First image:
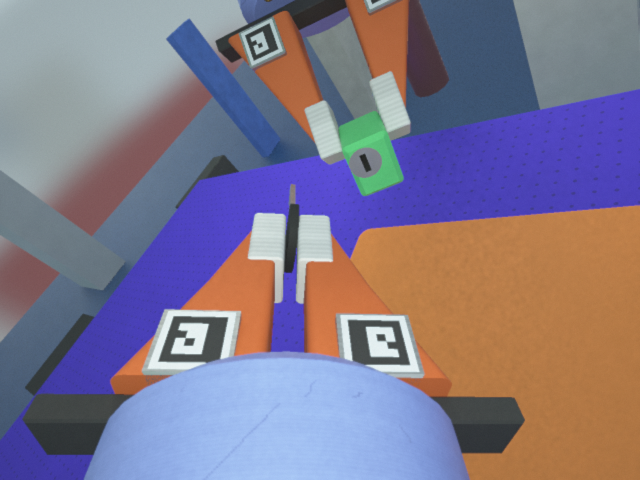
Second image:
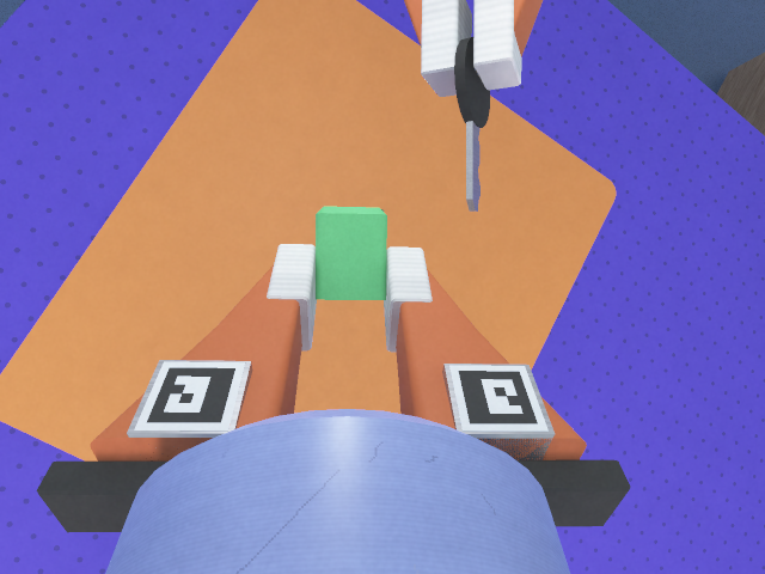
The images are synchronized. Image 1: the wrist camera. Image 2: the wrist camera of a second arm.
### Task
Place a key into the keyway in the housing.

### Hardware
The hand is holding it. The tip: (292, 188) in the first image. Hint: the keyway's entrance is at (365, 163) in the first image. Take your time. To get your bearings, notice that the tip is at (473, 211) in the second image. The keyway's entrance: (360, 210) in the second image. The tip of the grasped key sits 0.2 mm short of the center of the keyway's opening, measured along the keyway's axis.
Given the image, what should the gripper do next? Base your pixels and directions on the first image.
Roll the key 33.6° anticlockwise, as seen from its back end. Move the key 31.6 mm to the right and 7.6 mm nearer to the camera. Then slide it straight in.
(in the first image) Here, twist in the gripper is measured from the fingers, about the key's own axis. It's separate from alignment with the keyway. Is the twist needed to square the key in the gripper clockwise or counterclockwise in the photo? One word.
counterclockwise
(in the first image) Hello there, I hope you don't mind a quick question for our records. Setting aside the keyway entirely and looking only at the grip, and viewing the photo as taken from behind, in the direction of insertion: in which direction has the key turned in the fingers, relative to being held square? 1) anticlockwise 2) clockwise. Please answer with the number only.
2
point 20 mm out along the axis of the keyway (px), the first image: (372, 186)
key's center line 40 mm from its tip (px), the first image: (290, 244)
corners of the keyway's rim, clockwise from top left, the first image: (359, 155), (364, 153), (371, 170), (366, 172)
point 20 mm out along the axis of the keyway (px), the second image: (361, 140)
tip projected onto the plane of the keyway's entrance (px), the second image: (473, 211)
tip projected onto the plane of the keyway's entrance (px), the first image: (292, 188)
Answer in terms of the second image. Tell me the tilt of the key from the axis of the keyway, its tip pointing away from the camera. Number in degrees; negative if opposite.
0.7
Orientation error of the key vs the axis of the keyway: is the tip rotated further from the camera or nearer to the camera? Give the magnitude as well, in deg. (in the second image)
further, 0.7°
